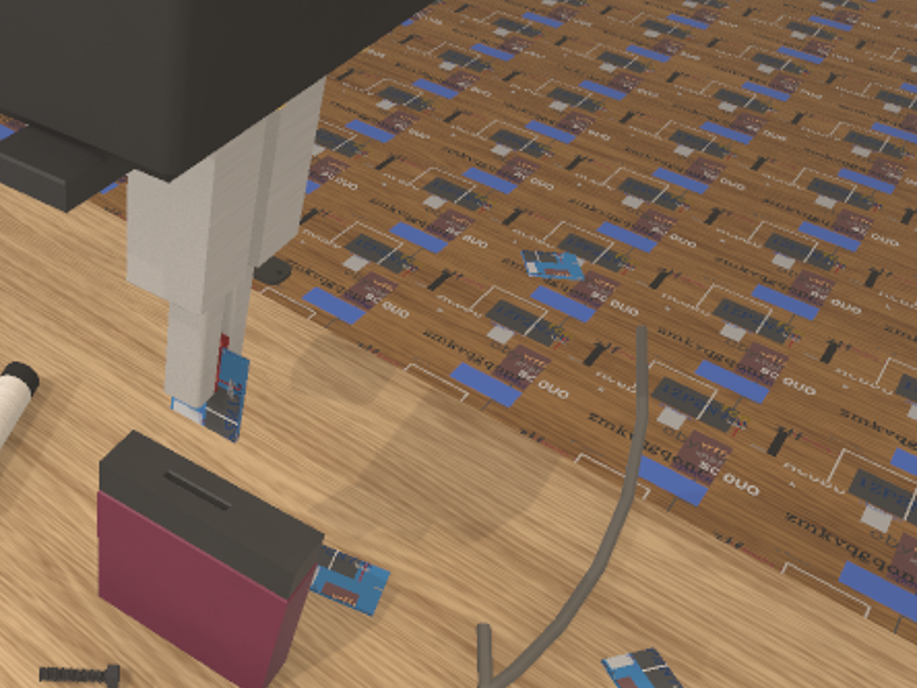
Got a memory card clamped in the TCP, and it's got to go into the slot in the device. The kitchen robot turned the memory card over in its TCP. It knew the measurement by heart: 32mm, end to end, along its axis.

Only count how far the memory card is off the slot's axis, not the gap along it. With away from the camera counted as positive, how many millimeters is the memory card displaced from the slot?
3 mm

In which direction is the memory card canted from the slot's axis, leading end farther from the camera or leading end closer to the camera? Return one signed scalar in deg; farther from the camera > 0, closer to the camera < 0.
1

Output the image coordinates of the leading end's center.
[204, 424]

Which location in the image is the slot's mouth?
[196, 490]

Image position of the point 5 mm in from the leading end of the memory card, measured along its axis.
[205, 412]

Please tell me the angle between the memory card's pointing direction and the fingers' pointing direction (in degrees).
1 degree

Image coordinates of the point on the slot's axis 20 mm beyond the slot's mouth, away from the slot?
[201, 448]

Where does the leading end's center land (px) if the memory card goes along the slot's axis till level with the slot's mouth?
[196, 483]

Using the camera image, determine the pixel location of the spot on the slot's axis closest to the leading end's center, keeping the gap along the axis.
[203, 430]
